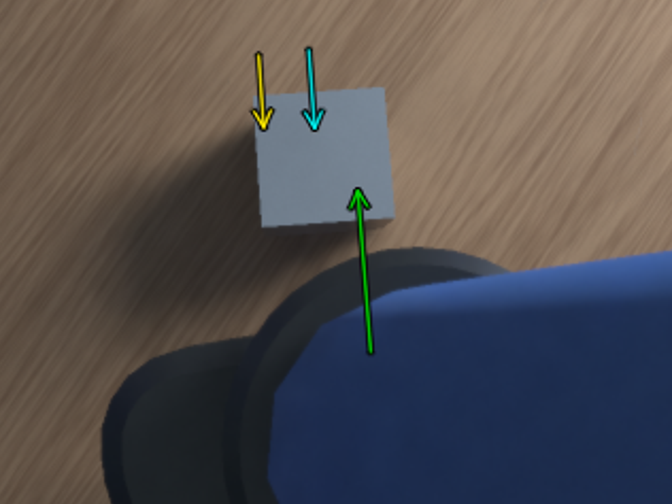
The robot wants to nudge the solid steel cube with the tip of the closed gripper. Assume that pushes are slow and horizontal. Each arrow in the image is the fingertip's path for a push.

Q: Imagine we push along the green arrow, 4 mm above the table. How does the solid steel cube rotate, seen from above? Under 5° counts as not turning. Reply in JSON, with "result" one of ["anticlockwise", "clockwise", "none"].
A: {"result": "anticlockwise"}
